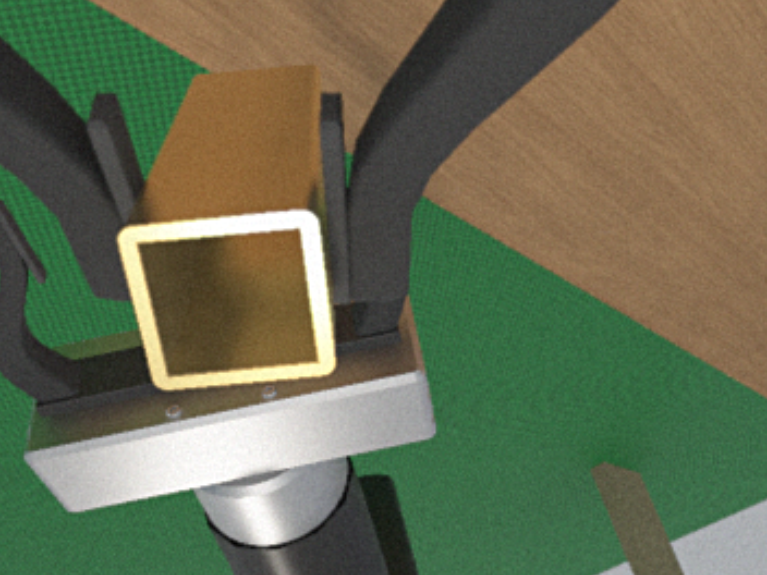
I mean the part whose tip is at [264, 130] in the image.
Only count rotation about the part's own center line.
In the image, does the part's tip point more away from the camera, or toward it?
Away

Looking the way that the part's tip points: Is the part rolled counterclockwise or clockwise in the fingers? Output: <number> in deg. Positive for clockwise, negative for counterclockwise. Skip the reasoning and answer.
-4

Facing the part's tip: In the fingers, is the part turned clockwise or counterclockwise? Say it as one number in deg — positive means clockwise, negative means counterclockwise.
4

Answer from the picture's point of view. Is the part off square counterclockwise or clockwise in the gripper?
Counterclockwise
